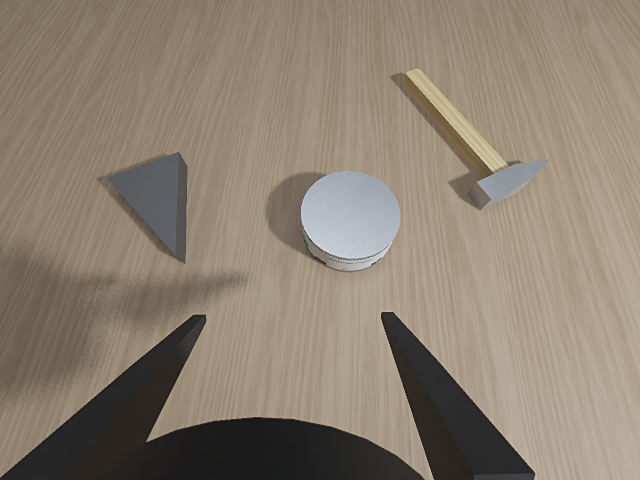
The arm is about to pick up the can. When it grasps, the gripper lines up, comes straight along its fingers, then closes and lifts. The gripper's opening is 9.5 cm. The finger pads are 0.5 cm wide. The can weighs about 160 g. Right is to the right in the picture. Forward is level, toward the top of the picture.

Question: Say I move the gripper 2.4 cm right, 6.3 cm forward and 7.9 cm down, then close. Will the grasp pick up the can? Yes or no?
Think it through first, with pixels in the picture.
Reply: Open fingertips: (274, 259) and (385, 258)
Their height above the table: 1.6 cm
Way in: clear.
The fingers overlap it by 1.4 cm from their tips.
They only catch its edge, so the first finger pushes it aside.
Answer: No

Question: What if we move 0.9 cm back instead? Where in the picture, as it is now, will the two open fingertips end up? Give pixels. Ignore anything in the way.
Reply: (203, 335) and (382, 332)

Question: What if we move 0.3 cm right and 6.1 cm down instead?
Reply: (237, 332) and (369, 330)

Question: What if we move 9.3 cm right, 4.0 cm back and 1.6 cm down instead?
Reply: (378, 398) and (551, 394)

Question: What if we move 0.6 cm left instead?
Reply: (194, 317) and (369, 315)
